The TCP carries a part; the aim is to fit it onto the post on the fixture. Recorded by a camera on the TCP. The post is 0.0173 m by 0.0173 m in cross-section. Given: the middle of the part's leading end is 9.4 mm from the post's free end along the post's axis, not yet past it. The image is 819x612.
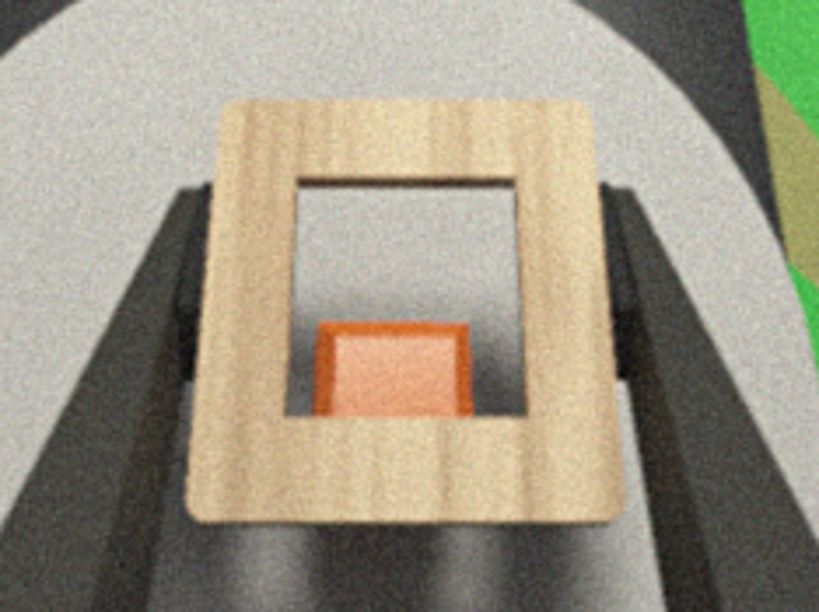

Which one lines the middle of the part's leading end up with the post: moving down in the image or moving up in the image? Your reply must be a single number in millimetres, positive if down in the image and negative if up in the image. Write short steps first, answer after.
Leading end at (405, 301), post at (395, 402)
Gap along the axis ≈ 9.4 mm
Pushed straight on, it lands at (399, 320)
Its miss has a component of 81.8 px up in the image
Scale that way ≈ 9.71 px/mm
Offset = 81.8 / 9.71 = 8.4 mm
=> 8.4
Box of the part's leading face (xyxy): [189, 113, 622, 527]
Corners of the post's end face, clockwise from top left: (336, 337), (454, 337), (457, 470), (333, 470)
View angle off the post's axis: 9 degrees
